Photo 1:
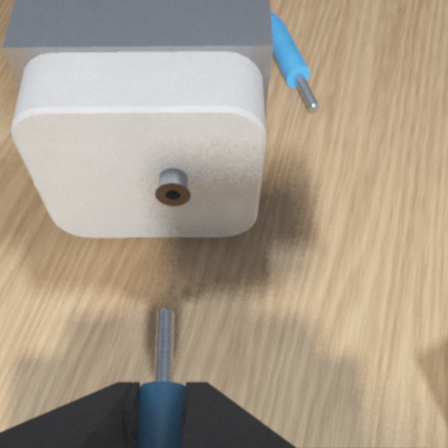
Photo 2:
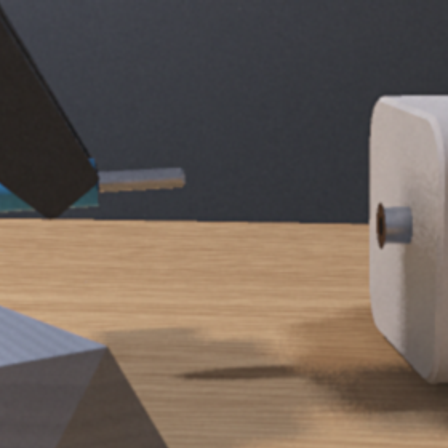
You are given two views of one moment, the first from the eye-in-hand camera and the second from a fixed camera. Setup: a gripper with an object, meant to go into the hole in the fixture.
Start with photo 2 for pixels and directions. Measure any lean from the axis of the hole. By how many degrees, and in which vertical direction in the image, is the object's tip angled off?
2° up

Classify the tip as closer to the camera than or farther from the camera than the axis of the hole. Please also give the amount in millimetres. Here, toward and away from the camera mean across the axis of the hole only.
2 mm closer
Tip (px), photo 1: [165, 310]
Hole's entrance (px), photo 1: [172, 194]
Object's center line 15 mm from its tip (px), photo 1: [163, 373]
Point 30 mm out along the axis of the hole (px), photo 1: [169, 288]
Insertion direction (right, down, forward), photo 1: [0.00, -0.90, 0.43]
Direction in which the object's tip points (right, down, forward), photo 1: [0.00, -0.92, 0.39]
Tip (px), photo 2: [183, 177]
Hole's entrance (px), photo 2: [381, 225]
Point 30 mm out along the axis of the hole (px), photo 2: [242, 229]
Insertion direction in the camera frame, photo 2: [0.98, -0.05, 0.19]
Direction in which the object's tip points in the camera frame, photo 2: [0.98, -0.08, 0.18]
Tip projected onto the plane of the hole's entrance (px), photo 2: [382, 172]
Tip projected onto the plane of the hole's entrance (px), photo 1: [172, 166]

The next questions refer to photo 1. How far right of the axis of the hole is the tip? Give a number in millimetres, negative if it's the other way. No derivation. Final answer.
-1
